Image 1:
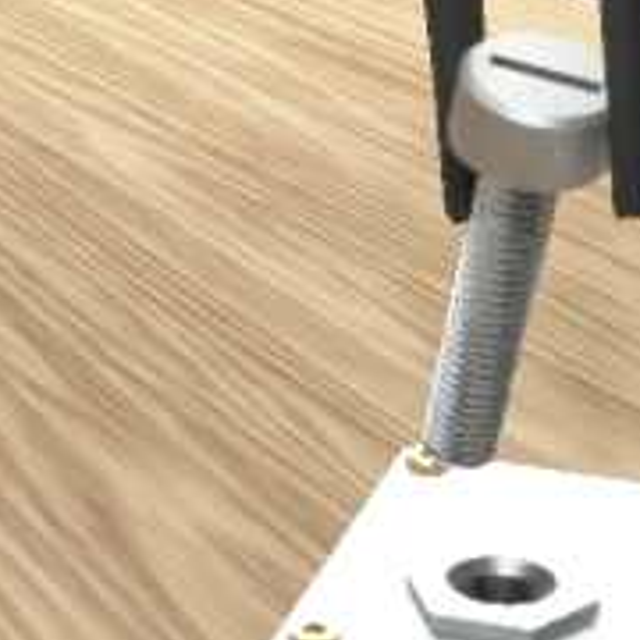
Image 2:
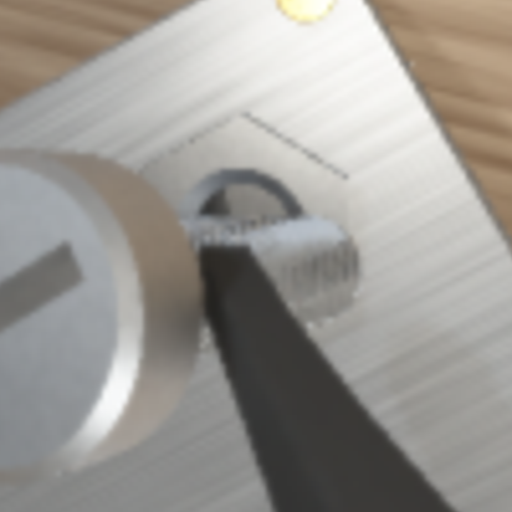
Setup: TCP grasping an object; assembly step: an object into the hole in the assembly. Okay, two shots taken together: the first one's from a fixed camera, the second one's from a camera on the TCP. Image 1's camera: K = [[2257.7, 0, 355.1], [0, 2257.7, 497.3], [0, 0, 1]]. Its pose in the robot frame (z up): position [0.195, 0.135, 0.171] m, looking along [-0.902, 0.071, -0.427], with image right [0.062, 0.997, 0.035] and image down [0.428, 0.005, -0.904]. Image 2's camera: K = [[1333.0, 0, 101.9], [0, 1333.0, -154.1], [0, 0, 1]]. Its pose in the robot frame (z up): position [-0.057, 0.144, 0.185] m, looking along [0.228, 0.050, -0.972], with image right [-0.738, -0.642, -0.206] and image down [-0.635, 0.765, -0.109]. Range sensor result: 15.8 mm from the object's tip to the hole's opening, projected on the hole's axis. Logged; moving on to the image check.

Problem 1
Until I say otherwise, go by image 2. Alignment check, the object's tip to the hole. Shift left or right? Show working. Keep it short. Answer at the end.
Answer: Tip at (314, 269), hole at (240, 238)
Gap along the axis ≈ 15.8 mm
Pushed straight in, it lands at (322, 239)
Its miss has a component of 81.4 px right
Scale that way ≈ 9.41 px/mm
Offset = 81.4 / 9.41 = 8.7 mm
Answer: left
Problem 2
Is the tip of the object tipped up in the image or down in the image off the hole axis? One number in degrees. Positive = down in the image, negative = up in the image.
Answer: 7
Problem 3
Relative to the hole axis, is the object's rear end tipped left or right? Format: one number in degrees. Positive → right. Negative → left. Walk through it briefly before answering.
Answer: Tip at (314, 269)
50 mm back along its center line: (44, 305)
If it were straight, that would be at (270, 439)
The difference has a component of 232.5 px left
At about 16.3 px/mm, that's 232.5 / 16.3 = 14.3 mm
Its rear end leans asin(14.3 / 50) = 17° that way, so its tip points right
Answer: -17
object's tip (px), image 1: (458, 447)
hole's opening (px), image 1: (501, 580)
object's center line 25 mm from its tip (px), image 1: (494, 293)
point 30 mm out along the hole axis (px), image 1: (516, 364)
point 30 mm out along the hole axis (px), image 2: (203, 299)
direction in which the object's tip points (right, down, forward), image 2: [0.48, 0.22, 0.85]
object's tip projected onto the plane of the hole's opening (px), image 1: (451, 557)
